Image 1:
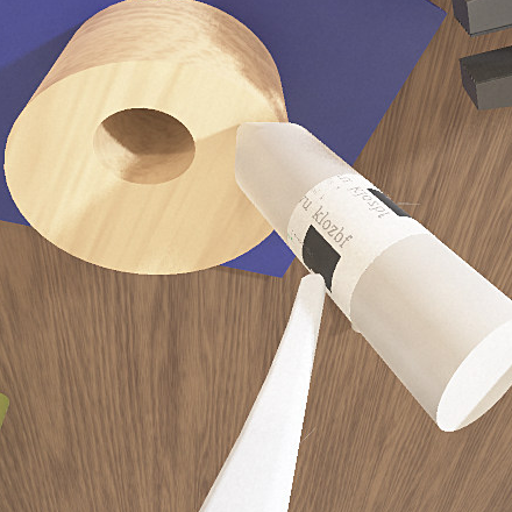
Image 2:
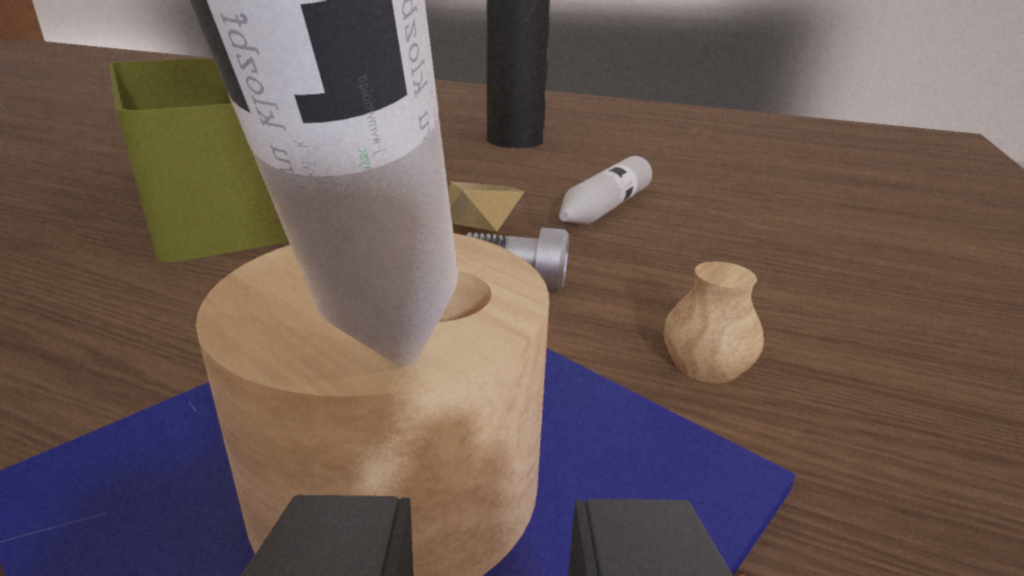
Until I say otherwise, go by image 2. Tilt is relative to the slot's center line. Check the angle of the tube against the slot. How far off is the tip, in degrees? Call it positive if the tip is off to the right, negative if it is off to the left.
+5.6°

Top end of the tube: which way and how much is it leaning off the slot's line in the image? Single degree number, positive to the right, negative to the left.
-5.6°

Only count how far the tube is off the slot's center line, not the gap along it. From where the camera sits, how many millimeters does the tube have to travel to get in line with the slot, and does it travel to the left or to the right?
7 mm, to the right

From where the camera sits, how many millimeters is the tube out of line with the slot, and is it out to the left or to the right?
7 mm, to the left

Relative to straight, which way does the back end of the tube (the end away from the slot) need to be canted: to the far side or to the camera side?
Far side

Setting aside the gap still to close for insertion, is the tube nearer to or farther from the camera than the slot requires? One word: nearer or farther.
nearer
